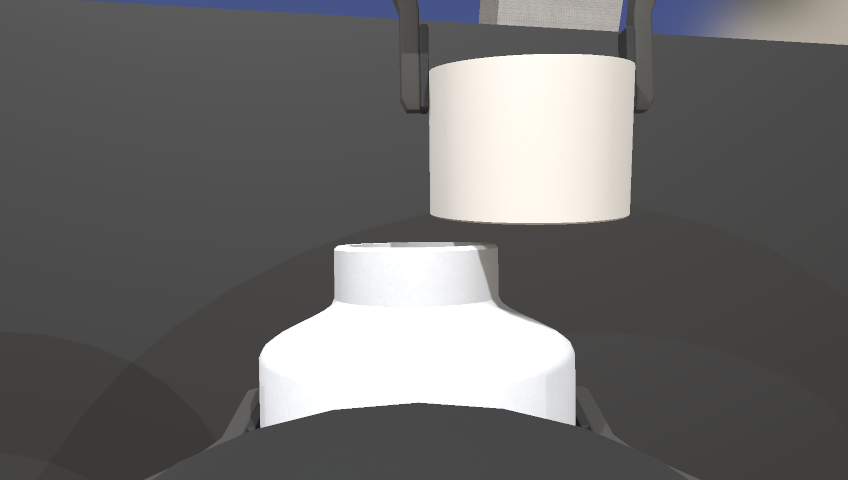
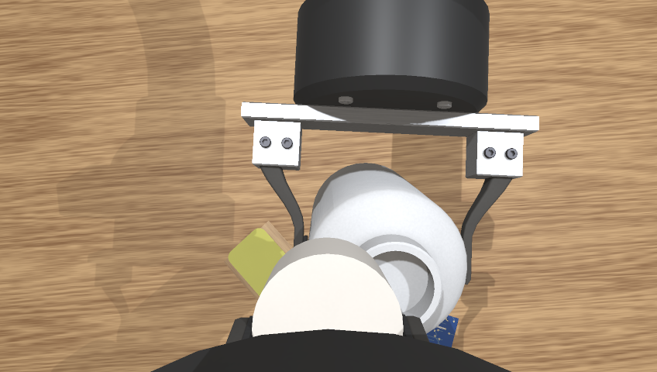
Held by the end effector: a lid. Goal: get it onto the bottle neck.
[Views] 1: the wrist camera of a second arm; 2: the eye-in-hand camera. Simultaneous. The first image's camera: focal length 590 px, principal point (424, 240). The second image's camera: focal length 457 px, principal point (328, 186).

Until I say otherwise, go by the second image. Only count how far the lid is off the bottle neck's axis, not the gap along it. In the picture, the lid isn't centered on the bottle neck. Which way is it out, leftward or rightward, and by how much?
Leftward, 20.7 mm
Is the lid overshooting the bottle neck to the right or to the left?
left
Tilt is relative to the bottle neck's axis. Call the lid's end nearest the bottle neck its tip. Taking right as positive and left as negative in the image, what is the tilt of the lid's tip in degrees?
-2°
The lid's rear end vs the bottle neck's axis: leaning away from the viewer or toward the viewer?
toward
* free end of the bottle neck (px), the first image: (415, 244)
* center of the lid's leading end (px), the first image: (527, 213)
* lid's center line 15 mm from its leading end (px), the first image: (528, 132)
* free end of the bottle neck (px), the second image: (394, 289)
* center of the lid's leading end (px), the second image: (326, 298)
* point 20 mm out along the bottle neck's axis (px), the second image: (405, 317)
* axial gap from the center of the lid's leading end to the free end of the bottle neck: 5.5 mm
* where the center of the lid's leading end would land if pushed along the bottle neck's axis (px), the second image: (326, 291)
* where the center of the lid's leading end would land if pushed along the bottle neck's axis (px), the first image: (527, 242)
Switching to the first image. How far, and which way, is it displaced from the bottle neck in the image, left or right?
20.7 mm right
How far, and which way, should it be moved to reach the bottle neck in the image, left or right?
20.7 mm left
